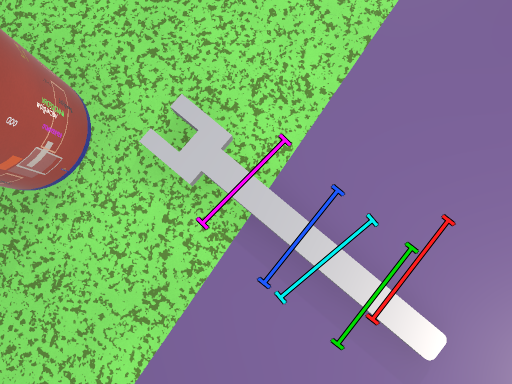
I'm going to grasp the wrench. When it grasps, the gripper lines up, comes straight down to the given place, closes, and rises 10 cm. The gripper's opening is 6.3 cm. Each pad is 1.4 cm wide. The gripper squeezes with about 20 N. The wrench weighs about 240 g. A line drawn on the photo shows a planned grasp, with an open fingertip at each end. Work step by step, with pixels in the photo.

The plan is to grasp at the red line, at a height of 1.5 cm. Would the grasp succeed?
Open fingertips: (372, 319) and (448, 220)
Way in: clear.
Between the pads: nothing. They close 0.6 cm short of it.
Answer: No.
